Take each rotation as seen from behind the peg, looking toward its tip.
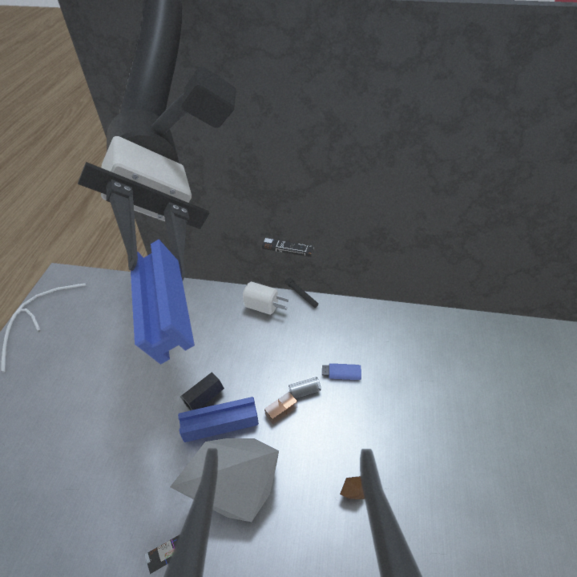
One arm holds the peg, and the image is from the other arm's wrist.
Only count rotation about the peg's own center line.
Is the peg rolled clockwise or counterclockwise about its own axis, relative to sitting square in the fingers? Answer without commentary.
counterclockwise

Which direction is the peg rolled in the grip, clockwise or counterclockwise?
counterclockwise
